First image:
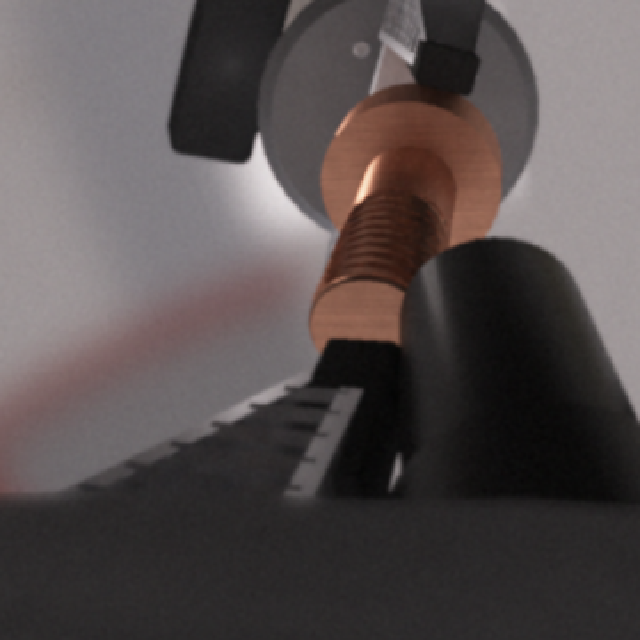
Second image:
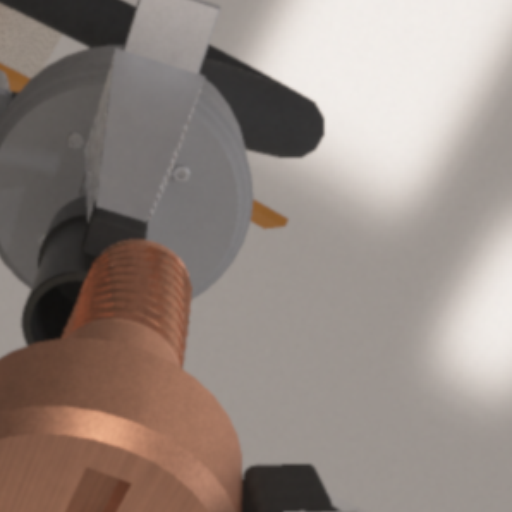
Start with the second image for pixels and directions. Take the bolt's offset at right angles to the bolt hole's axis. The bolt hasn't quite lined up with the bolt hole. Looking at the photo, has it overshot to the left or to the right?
It has overshot to the right.
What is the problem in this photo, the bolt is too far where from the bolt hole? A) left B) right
B
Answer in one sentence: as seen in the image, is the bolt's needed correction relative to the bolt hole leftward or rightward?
Its needed correction is leftward.
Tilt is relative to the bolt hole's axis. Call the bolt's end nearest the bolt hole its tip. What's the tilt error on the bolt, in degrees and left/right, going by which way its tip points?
5° right
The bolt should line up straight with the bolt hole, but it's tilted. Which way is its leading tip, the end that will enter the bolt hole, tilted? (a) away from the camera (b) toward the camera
b
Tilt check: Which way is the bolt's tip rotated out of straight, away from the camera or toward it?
The tip is rotated 6° toward the camera.
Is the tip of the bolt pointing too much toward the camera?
Yes
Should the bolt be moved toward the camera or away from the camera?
away from the camera
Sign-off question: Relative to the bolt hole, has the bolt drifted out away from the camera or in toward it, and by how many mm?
In toward the camera, 15 mm
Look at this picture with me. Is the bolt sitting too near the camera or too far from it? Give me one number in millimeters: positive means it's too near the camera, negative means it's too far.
+15 mm
